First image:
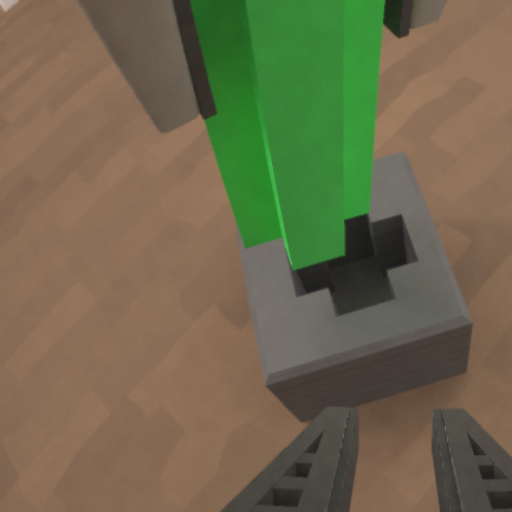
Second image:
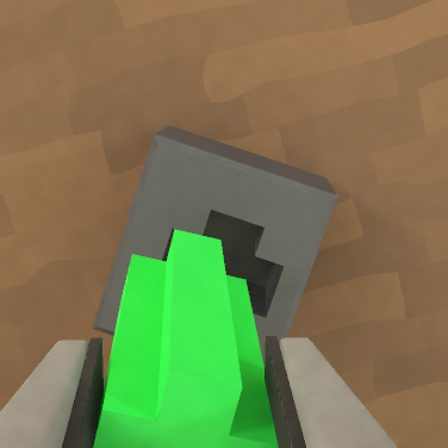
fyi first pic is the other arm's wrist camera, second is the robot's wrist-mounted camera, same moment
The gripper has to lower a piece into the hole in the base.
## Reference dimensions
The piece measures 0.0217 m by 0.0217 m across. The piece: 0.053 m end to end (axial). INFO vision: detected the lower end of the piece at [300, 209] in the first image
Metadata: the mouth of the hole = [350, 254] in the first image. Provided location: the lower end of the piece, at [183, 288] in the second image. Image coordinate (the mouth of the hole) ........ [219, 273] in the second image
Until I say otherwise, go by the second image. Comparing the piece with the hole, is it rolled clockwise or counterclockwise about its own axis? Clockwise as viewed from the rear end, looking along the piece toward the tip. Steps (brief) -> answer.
Across its tip, its midline runs from [126, 275] to [239, 300]
Matched to the hole, that would run from [127, 272] to [238, 304]
So it's rolled about 4° counterclockwise
Final answer: counterclockwise
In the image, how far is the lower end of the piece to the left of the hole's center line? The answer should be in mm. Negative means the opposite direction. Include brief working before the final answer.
Tip at [183, 288], hole at [219, 273]
Gap along the axis ≈ 18.5 mm
Pushed straight in, it lands at [192, 264]
Its miss has a component of 26.8 px left
Scale that way ≈ 4.73 px/mm
Offset = 26.8 / 4.73 = 5.7 mm
Final answer: 5.7
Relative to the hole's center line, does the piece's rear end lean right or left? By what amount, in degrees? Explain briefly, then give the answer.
Tip at [183, 288]
30 mm back along its center line: [183, 365]
If it were straight, that would be at [163, 343]
The difference has a component of 19.4 px right
At about 6.69 px/mm, that's 19.4 / 6.69 = 2.9 mm
Its rear end leans asin(2.9 / 30) = 6° that way, so its tip points left
Final answer: right, 6°
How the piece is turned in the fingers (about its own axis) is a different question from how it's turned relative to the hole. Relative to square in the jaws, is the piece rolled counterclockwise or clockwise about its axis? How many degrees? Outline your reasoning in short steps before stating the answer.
Across its tip, its midline runs from [126, 275] to [239, 300]
Square in the fingers, that would run from [125, 288] to [241, 288]
So it's rolled about 14° clockwise
Final answer: clockwise, 14°
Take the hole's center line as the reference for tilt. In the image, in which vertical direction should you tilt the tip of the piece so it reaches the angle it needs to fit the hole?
Down
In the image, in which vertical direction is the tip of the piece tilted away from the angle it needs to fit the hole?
Up
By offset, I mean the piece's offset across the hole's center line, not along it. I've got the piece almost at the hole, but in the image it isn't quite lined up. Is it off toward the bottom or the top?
top
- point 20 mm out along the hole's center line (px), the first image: [333, 193]
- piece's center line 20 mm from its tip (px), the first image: [291, 131]
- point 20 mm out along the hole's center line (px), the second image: [213, 300]
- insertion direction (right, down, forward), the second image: [0.06, -0.11, 0.99]
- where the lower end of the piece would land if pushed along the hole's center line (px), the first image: [321, 263]
